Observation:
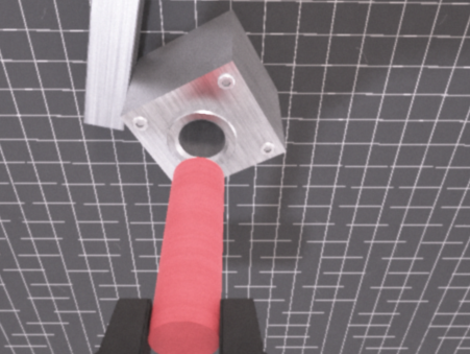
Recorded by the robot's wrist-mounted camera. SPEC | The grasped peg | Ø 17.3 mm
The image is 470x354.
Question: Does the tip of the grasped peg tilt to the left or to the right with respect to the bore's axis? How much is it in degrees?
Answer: right, 0.3°
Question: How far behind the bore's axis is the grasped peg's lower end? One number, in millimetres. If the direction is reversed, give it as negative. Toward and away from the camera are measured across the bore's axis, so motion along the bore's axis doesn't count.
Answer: 0
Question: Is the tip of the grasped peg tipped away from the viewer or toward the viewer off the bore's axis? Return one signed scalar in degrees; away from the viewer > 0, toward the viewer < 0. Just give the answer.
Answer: -0.1
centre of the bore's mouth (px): (201, 141)
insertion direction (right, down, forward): [0.00, -0.62, 0.78]
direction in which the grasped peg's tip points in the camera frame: [0.00, -0.62, 0.78]
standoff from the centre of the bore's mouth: 21 mm
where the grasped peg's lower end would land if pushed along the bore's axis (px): (201, 141)
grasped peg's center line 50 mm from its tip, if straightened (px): (188, 301)
